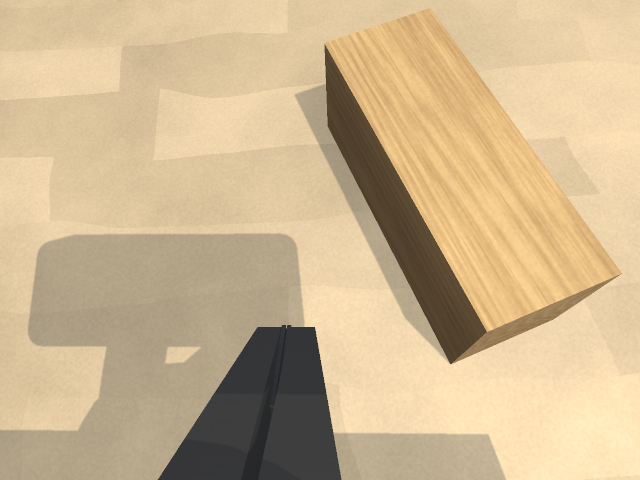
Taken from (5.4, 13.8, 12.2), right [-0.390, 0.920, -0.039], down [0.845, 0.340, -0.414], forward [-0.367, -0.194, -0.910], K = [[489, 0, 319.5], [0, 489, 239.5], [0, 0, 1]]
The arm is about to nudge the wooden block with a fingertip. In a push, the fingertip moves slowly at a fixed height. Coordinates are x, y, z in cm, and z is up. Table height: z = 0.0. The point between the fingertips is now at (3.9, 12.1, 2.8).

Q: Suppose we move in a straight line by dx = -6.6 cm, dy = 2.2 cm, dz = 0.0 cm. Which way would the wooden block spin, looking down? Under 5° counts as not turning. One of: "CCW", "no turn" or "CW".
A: CCW
